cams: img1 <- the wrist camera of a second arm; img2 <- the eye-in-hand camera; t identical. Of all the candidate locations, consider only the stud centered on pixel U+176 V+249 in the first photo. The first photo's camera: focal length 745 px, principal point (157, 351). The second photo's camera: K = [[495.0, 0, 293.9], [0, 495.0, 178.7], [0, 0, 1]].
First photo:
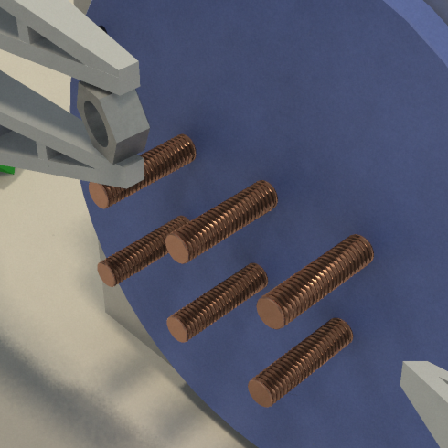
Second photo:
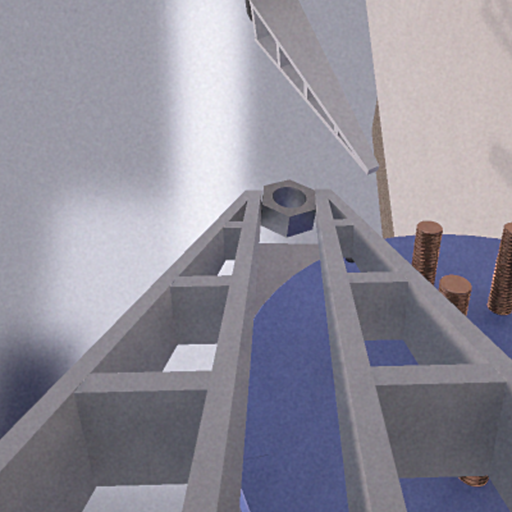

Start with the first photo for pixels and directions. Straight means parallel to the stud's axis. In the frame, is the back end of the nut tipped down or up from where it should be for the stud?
up

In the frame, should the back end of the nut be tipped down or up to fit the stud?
down

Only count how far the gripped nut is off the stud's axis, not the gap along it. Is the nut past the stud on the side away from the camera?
No

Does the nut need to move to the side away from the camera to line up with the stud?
Yes

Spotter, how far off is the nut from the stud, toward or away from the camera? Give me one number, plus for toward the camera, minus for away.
+33 mm

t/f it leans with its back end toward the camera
false

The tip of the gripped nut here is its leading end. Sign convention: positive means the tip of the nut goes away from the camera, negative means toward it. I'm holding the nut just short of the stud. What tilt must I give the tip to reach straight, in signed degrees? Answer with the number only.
12

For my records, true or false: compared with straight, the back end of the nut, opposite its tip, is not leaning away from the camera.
False

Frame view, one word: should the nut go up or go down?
down
